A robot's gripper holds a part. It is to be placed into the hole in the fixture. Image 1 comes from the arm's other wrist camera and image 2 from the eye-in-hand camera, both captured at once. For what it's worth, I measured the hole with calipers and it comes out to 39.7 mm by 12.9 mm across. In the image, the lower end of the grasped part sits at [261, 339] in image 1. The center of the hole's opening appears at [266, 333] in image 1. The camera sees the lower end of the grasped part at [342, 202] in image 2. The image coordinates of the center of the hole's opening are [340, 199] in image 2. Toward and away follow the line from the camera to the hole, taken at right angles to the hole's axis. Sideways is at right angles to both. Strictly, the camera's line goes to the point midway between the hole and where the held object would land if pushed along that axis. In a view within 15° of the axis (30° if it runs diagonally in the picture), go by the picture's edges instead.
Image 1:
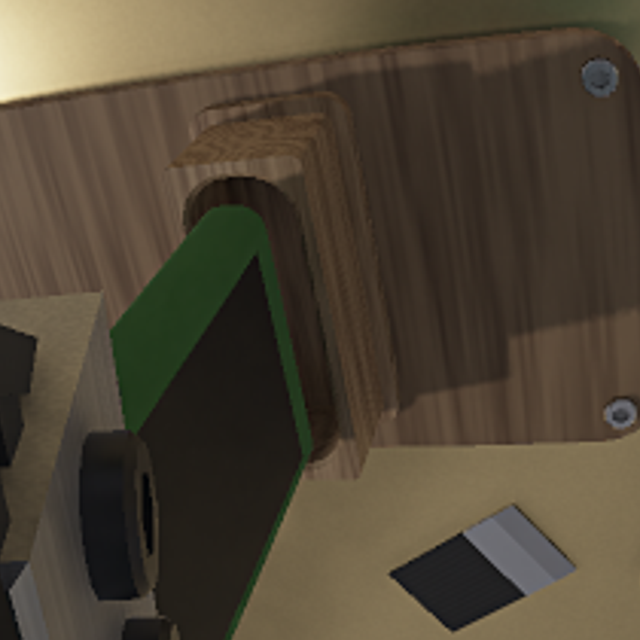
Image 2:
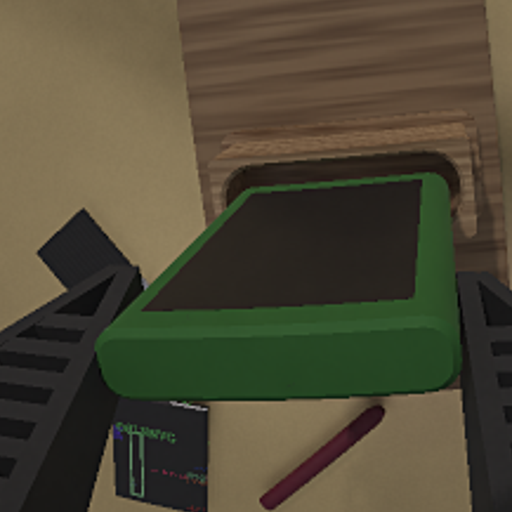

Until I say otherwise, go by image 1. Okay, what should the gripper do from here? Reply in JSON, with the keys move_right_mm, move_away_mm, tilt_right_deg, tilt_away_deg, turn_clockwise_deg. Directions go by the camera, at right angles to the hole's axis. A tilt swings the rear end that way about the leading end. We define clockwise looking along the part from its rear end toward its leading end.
{"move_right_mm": 0.2, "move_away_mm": 0.5, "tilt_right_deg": 0, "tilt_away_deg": 0, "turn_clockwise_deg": 0}
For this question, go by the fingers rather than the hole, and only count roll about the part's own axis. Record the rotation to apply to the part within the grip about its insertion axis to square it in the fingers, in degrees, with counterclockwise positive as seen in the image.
-6°
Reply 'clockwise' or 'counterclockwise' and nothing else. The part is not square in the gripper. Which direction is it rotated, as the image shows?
counterclockwise
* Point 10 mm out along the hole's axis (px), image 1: [241, 377]
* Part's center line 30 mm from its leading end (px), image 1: [171, 497]
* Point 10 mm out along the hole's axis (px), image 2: [333, 215]
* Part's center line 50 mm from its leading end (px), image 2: [286, 324]
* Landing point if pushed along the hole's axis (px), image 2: [344, 199]
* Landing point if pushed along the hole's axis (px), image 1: [266, 329]
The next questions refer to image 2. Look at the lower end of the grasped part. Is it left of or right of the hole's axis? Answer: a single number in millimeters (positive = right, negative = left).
0
